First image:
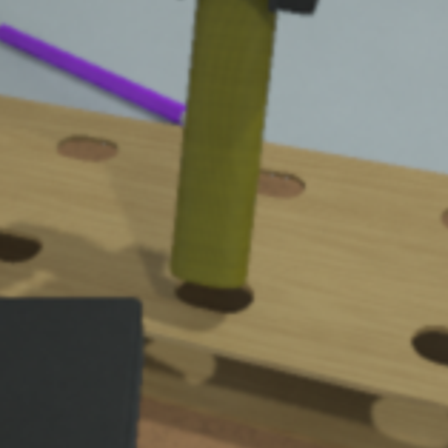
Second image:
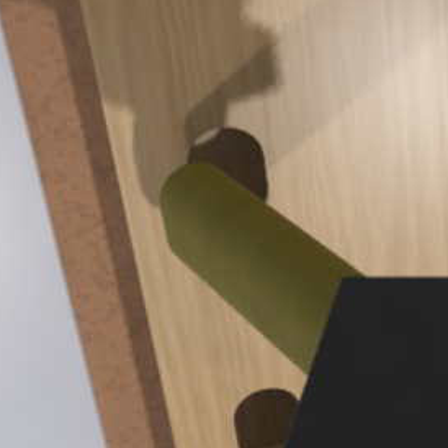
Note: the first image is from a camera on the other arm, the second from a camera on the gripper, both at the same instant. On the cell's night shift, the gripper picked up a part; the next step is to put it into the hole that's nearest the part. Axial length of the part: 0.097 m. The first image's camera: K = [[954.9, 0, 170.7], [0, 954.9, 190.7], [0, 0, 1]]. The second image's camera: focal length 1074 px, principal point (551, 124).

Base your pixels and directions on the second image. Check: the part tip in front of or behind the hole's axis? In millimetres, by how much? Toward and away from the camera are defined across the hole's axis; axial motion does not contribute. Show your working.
The second image: tip at (195, 210), hole at (228, 177)
The first image: tip at (207, 278), hole at (214, 292)
Let g be the gap along the axis, d the offset away from the second image's camera, and s the offset to the right in the second image
s ≈ -6.6 mm
In the second image it looks 4.9 mm out along the axis: 0.45 g + 0.89 d + 0.03 s = 4.9
In the first image it looks 3.5 mm out along the axis: 0.76 g - 0.22 d + 0.61 s = 3.5
Solving: g = 10.1 mm, d = 0.6 mm
So: 0.6 mm behind

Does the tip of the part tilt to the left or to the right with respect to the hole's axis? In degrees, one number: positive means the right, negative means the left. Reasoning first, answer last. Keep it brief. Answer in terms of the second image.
Tip at (195, 210)
30 mm back along its center line: (274, 275)
If it were straight, that would be at (204, 301)
The difference has a component of 73.0 px to the right
At about 6.59 px/mm, that's 73.0 / 6.59 = 11.1 mm
Its back end leans asin(11.1 / 30) = 22° that way, so its tip points to the left
So: -22

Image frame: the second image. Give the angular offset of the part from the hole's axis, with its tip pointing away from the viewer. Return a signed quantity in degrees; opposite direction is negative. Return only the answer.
2

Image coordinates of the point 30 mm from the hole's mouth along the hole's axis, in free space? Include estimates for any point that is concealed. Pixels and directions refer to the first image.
(215, 196)

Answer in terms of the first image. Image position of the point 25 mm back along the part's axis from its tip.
(218, 179)

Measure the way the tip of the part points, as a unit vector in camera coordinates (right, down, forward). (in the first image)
[-0.09, 0.97, 0.23]

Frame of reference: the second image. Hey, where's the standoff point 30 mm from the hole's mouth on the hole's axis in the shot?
(242, 258)

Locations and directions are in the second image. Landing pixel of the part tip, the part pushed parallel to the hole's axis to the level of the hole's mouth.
(192, 185)

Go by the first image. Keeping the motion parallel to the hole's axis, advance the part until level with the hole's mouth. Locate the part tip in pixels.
(207, 309)
